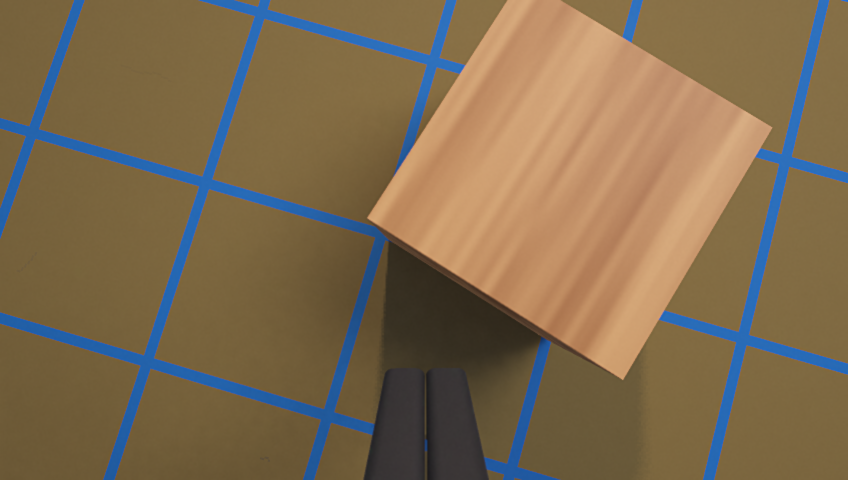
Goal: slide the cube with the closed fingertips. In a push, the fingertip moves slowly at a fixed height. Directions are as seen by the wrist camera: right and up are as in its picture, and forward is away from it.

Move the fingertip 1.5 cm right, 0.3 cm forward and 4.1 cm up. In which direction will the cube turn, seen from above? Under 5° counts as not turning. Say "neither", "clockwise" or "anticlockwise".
clockwise

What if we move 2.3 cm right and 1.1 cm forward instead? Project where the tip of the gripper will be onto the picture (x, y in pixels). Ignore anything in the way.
[525, 384]
